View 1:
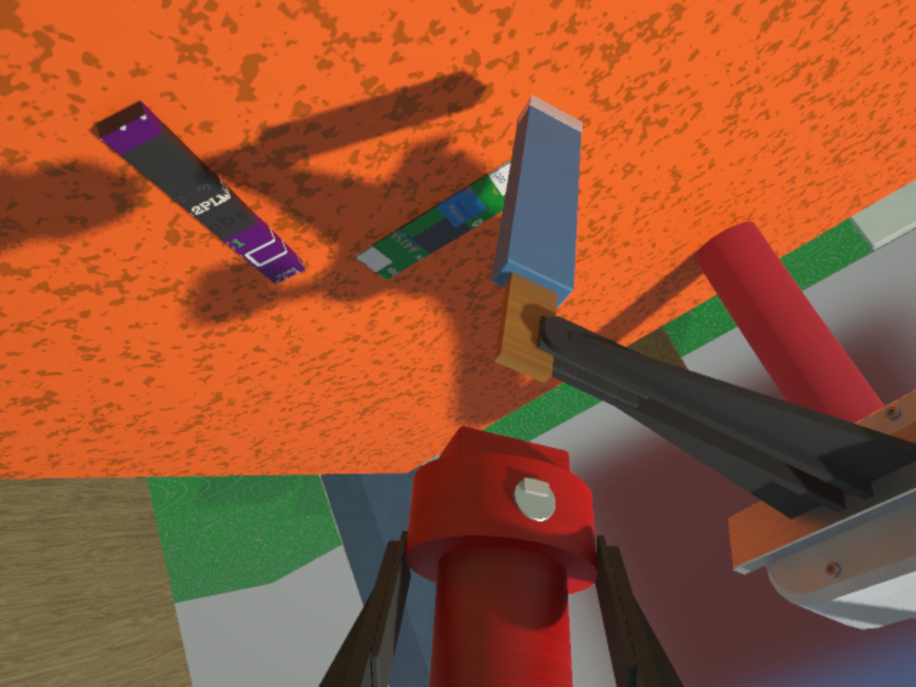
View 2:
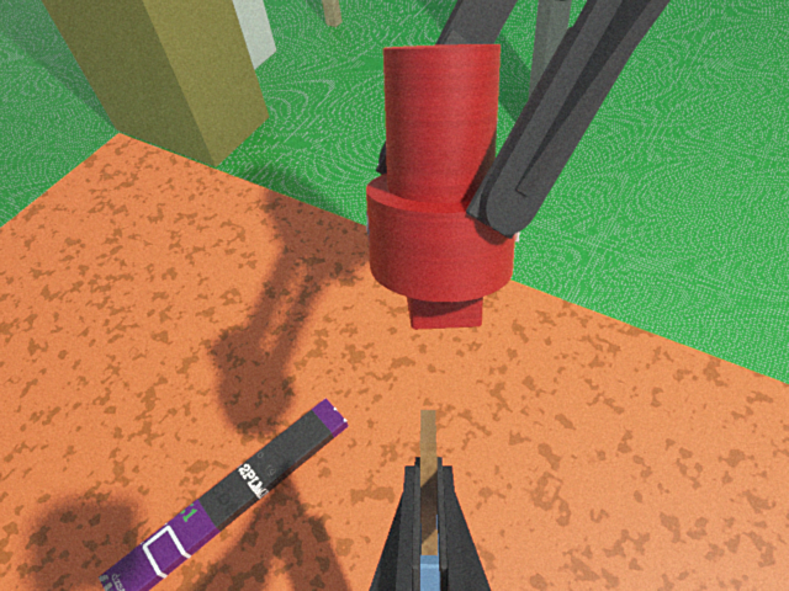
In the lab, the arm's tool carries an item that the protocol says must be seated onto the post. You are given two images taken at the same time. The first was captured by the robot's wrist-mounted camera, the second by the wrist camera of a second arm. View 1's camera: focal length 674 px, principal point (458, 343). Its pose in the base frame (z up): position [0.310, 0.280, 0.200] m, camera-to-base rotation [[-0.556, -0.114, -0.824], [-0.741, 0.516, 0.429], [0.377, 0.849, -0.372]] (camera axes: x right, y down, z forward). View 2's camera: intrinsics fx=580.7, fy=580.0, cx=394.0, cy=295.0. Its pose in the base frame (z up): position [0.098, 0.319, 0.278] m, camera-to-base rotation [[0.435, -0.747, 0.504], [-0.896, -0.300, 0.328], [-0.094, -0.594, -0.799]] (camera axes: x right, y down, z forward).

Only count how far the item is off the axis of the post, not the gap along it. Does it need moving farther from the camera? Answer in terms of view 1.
Yes.
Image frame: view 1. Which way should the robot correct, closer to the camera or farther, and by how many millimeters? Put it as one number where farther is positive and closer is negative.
+4.6 mm
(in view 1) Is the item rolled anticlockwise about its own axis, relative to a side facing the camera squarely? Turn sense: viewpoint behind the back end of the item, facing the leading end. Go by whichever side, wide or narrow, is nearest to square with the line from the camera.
No
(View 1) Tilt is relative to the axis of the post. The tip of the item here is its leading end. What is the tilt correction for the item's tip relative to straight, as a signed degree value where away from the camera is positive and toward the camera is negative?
+2°
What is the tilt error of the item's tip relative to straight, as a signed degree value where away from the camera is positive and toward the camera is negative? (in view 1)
-2°
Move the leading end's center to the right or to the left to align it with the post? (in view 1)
Right
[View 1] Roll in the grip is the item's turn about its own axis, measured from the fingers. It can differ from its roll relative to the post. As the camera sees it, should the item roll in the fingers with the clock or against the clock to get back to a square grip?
against the clock
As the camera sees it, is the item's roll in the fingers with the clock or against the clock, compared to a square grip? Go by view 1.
with the clock
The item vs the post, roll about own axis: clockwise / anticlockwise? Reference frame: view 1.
Anticlockwise
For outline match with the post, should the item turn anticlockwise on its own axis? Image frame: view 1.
No
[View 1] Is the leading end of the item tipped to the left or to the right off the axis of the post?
Left
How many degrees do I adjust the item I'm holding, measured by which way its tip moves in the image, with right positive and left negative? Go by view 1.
5°
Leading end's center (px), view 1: (503, 453)
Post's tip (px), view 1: (523, 368)
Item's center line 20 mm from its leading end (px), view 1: (502, 534)
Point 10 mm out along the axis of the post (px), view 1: (519, 397)
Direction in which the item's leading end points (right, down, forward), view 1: [0.05, -0.77, 0.63]
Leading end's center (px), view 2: (439, 302)
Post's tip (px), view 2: (428, 425)
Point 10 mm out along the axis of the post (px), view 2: (427, 388)
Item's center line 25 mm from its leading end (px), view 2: (440, 198)
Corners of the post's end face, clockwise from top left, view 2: (420, 409), (435, 409), (436, 443), (419, 443)
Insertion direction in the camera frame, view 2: [0.03, 0.95, 0.31]
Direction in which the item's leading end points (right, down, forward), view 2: [0.03, 0.91, 0.41]
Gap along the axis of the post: 0.0305 m
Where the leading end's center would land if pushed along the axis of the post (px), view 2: (440, 416)
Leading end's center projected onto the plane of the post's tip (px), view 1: (515, 356)
